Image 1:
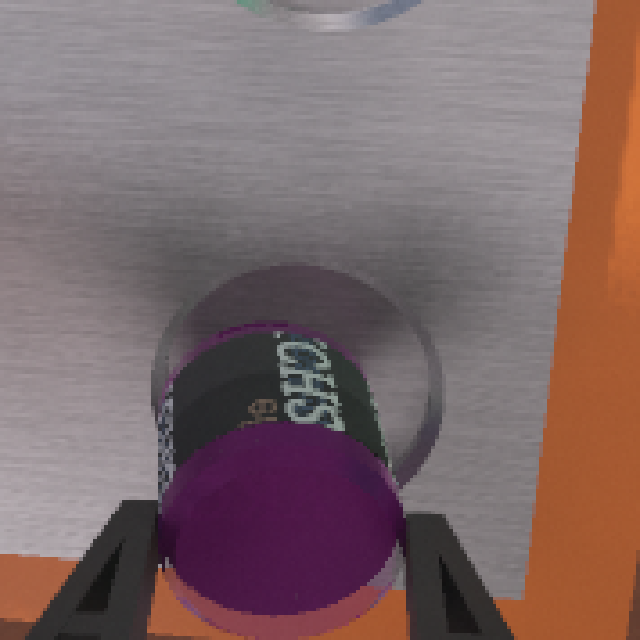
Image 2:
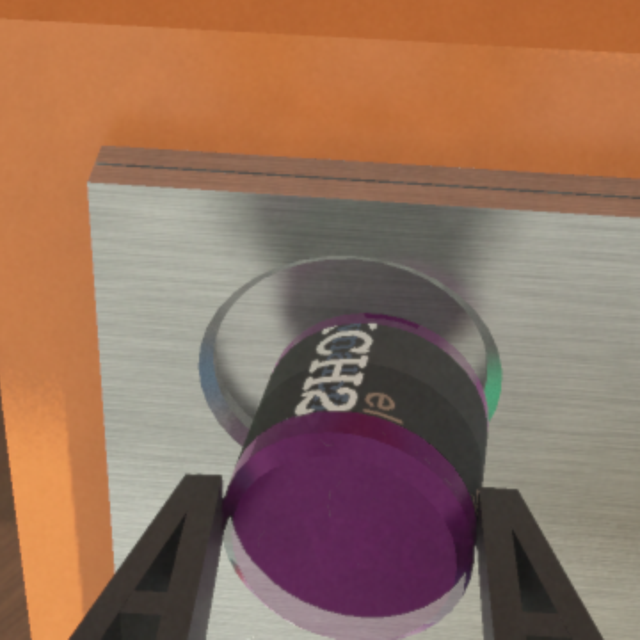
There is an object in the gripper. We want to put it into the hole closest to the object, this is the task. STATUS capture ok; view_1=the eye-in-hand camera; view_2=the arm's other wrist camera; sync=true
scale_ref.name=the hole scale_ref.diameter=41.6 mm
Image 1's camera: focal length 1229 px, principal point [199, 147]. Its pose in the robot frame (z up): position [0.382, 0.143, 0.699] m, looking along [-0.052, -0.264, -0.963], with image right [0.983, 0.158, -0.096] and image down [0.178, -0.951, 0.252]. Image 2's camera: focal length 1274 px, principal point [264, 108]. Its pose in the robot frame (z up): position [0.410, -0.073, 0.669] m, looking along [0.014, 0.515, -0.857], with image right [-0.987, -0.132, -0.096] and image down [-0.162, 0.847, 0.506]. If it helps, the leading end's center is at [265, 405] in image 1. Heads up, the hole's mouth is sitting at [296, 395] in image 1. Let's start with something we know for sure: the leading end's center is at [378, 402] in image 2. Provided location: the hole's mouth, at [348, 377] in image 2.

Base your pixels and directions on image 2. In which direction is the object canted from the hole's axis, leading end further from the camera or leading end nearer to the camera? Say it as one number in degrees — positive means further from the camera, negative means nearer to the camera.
+9
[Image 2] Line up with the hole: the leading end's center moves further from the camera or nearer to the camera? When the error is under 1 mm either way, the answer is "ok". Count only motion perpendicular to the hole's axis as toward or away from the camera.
ok
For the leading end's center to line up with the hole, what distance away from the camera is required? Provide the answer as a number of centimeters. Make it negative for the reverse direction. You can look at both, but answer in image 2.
-0.02
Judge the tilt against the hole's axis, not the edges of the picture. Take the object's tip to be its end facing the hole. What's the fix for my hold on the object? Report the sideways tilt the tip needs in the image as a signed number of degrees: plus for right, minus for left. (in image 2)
-7°
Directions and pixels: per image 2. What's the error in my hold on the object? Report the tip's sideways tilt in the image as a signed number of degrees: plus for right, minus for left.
7°
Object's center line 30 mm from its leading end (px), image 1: [283, 543]
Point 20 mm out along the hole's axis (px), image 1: [293, 459]
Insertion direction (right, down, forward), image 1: [0.10, -0.25, 0.96]
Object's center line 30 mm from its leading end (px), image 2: [345, 537]
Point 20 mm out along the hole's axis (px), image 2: [342, 478]
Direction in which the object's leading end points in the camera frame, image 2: [0.22, -0.36, 0.91]
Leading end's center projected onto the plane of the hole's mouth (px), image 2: [379, 380]
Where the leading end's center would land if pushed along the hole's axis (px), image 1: [266, 392]
